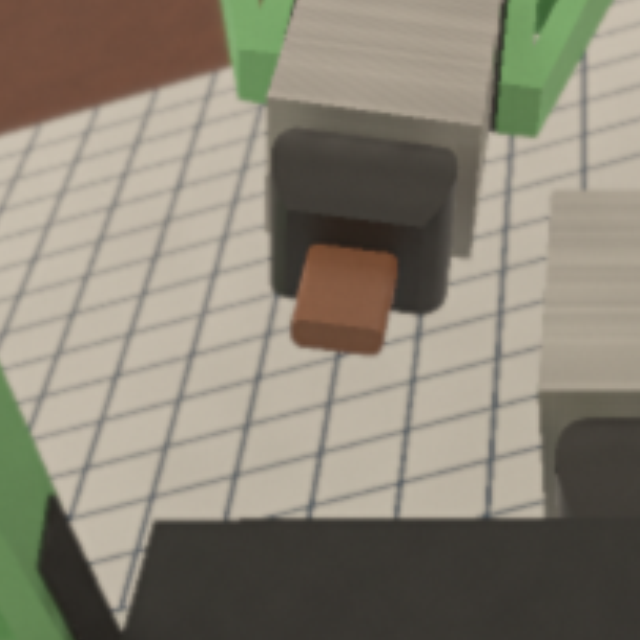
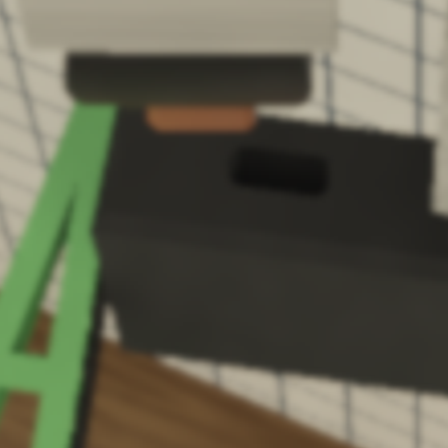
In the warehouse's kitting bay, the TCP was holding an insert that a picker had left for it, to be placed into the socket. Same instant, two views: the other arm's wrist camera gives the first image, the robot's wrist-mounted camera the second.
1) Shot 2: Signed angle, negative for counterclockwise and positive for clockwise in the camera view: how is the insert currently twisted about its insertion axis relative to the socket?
-8°
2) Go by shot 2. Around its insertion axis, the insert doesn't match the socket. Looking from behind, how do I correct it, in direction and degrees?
Clockwise by 8°
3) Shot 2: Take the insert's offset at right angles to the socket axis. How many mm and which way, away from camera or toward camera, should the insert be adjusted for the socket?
4.6 mm away from the camera.
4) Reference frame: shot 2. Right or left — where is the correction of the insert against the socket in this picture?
Right
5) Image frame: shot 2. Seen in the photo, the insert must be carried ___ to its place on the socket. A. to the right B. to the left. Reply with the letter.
A
